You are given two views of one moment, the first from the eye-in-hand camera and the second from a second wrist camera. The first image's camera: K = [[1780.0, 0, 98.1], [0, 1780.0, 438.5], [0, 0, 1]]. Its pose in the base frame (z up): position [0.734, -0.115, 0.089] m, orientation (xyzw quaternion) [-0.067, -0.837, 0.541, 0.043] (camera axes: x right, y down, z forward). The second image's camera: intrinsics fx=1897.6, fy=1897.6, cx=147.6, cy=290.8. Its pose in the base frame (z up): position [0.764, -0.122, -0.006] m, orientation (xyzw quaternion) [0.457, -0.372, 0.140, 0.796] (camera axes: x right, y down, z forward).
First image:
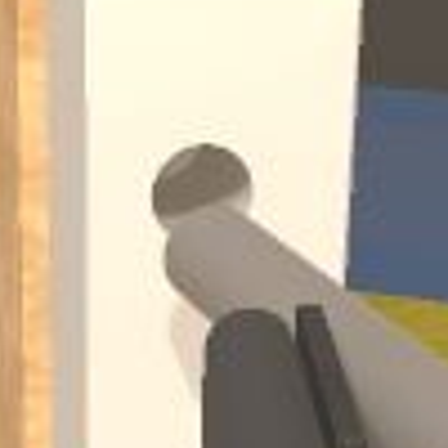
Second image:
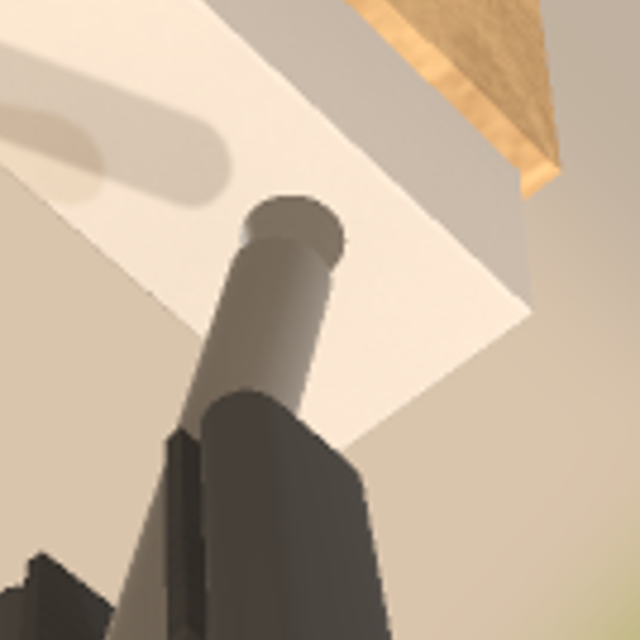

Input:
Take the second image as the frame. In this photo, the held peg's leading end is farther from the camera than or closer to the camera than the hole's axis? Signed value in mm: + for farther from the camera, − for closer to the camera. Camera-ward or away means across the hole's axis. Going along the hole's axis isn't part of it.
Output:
-2
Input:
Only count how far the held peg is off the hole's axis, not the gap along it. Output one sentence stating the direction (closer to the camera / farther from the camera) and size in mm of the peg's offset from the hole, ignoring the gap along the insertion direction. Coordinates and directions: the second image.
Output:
The peg is 2 mm closer to the camera.
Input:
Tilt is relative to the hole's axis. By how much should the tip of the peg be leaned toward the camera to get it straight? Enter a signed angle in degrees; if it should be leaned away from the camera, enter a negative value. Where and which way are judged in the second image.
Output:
-7°
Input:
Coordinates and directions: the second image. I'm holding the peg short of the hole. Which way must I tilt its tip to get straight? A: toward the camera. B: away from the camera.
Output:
B
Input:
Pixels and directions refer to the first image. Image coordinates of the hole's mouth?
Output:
(202, 194)
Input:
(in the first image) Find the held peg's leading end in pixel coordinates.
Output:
(208, 251)
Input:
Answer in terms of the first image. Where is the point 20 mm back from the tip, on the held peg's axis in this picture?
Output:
(318, 341)
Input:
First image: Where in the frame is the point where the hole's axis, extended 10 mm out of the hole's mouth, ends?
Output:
(229, 231)
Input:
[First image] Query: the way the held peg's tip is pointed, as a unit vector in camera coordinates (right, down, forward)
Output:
[-0.32, -0.40, 0.86]
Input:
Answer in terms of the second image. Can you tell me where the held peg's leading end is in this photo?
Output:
(281, 274)
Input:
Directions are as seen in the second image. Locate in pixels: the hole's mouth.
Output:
(292, 240)
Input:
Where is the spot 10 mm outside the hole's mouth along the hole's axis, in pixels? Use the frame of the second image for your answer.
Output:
(285, 308)
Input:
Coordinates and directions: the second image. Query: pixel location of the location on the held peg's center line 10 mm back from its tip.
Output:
(256, 360)
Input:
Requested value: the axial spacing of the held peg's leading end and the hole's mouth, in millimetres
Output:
9
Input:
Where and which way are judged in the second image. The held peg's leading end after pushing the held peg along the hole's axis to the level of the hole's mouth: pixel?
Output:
(288, 215)
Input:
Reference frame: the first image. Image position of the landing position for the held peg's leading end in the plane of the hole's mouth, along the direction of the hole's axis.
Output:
(185, 217)
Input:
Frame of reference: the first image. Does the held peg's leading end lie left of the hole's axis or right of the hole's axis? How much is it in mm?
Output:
1 mm left
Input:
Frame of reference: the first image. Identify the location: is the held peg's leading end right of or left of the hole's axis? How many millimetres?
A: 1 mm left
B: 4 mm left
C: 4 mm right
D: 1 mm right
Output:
A
